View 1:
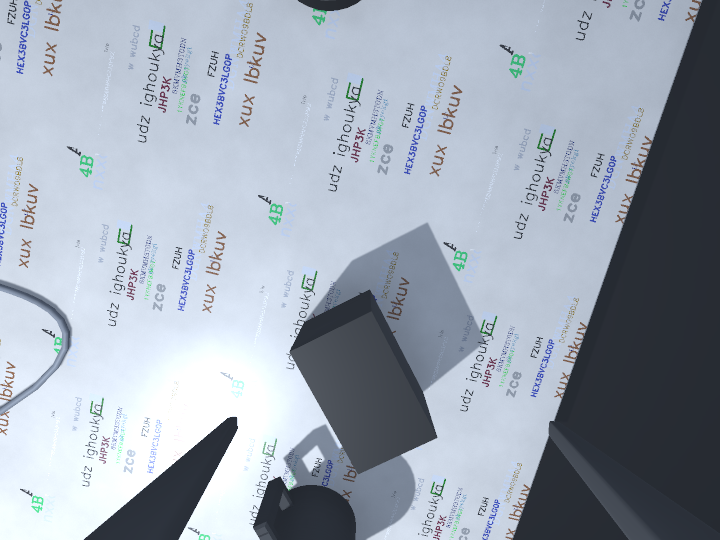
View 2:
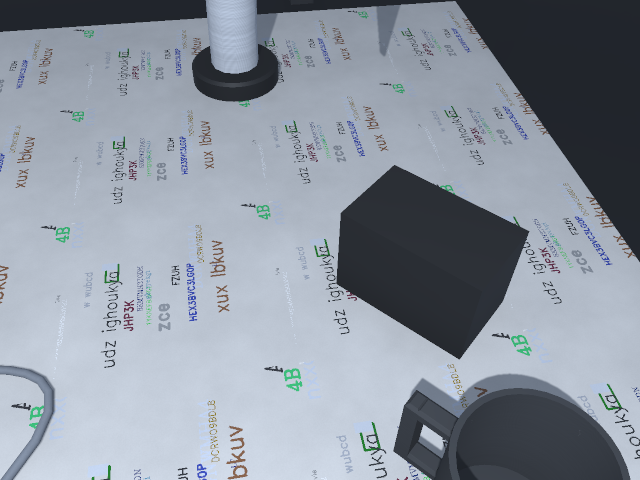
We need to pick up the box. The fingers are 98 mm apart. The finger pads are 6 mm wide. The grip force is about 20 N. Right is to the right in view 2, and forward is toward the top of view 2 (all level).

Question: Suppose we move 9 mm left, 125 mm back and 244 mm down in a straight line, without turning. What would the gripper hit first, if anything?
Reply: The box
